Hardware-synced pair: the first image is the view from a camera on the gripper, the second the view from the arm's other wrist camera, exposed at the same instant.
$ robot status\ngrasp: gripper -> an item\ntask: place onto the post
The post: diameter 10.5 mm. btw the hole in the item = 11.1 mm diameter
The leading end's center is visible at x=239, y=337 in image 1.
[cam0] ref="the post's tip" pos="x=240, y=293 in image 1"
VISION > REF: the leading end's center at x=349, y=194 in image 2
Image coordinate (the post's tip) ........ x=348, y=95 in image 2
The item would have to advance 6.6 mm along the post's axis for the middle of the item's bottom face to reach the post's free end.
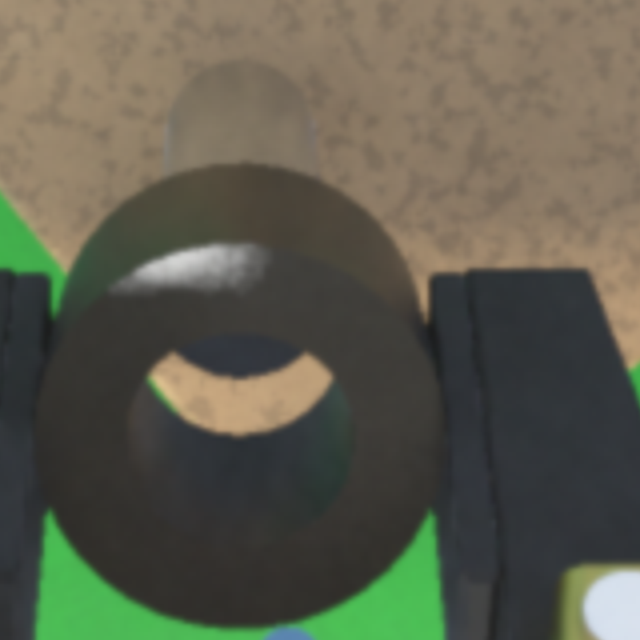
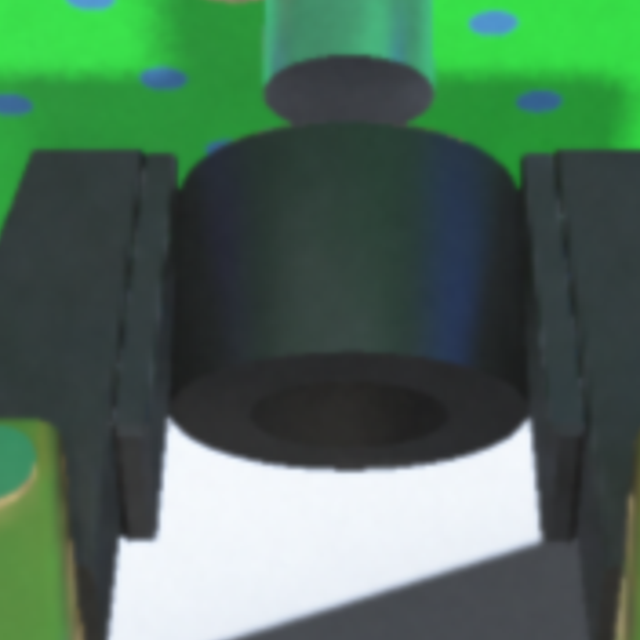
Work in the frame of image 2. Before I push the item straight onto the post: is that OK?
Yes. It's lined up and straight, so slide it straight on.
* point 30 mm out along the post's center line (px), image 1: x=240, y=534
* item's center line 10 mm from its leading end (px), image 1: x=239, y=412
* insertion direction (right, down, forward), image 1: [0.00, -0.21, 0.98]
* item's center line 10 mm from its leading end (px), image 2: x=349, y=357
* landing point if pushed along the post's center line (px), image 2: x=349, y=94
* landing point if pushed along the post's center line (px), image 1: x=239, y=294
